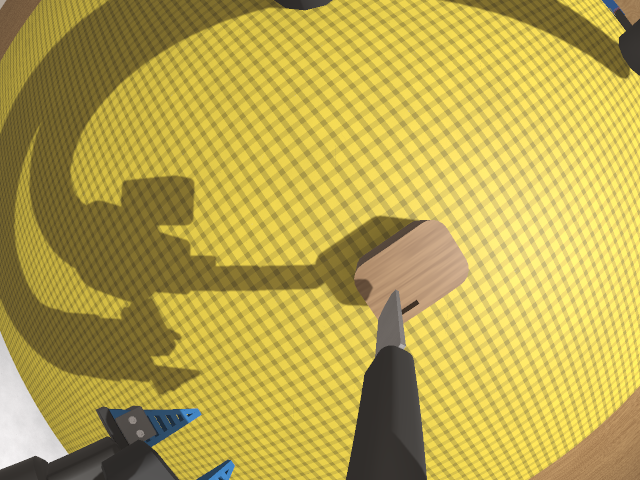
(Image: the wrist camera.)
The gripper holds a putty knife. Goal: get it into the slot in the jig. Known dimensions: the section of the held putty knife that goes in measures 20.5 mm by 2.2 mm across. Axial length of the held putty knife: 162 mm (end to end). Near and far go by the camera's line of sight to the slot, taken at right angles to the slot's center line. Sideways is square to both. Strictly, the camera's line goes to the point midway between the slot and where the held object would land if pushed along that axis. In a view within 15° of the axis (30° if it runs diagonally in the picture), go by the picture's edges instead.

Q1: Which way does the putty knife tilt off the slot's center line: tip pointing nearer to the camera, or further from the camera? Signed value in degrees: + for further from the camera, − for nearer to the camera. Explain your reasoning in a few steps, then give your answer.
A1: Tip at [388, 301]
50 mm back along its center line: [388, 337]
If it were straight, that would be at [396, 330]
The difference has a component of 4.7 px further from the camera
At about 2.1 px/mm, that's 4.7 / 2.1 = 2.2 mm
Its rear end leans asin(2.2 / 50) = 3° that way, so its tip points nearer to the camera
=> -3

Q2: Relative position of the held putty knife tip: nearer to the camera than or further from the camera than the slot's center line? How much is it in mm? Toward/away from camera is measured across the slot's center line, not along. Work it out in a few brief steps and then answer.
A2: Tip at [388, 301], slot at [404, 310]
Gap along the axis ≈ 17.0 mm
Pushed straight in, it lands at [386, 294]
Its miss has a component of 21.6 px nearer to the camera
Scale that way ≈ 1.47 px/mm
Offset = 21.6 / 1.47 = 14.7 mm
=> nearer, 14.7 mm

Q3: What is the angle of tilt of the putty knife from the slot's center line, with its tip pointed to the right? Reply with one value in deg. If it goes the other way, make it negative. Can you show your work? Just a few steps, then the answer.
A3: Tip at [388, 301]
50 mm back along its center line: [388, 337]
If it were straight, that would be at [396, 330]
The difference has a component of 9.3 px to the left
At about 2.31 px/mm, that's 9.3 / 2.31 = 4.0 mm
Its rear end leans asin(4.0 / 50) = 5° that way, so its tip points to the right
=> 5

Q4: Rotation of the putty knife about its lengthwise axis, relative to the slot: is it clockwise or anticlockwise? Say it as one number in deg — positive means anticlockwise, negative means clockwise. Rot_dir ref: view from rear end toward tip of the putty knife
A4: 29
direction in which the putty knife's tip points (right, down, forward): [0.21, -0.11, 0.97]
